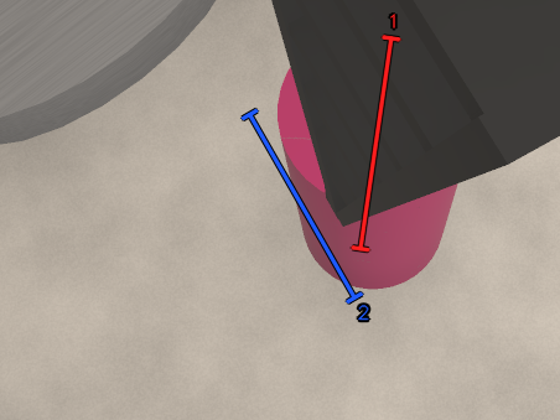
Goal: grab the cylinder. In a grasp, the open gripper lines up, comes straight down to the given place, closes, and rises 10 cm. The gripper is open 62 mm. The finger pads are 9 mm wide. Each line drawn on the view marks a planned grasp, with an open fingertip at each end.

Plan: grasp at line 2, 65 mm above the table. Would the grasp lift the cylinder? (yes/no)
no
